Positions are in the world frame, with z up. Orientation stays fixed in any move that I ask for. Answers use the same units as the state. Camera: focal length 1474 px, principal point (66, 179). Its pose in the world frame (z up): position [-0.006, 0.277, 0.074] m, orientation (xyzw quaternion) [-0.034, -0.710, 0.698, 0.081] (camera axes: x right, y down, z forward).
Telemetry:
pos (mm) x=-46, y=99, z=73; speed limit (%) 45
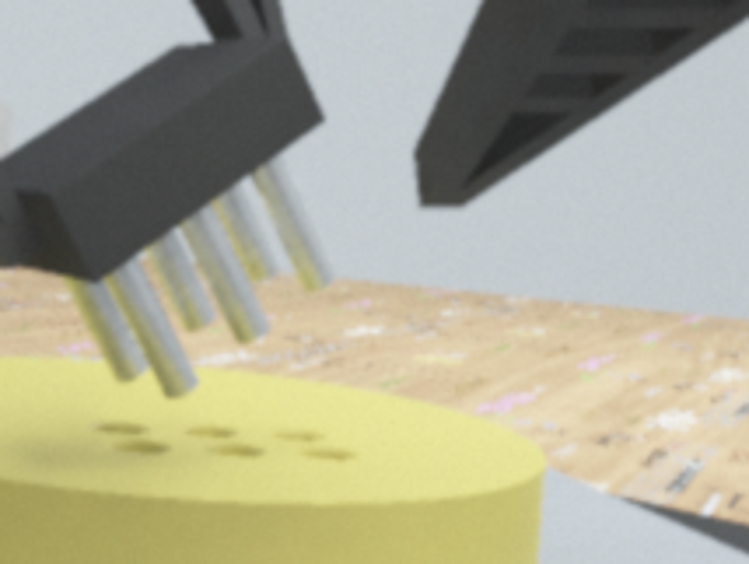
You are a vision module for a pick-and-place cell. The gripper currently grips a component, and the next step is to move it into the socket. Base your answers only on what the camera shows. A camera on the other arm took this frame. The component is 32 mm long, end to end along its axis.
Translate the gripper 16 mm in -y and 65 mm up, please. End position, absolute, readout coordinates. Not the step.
x=-46, y=83, z=138
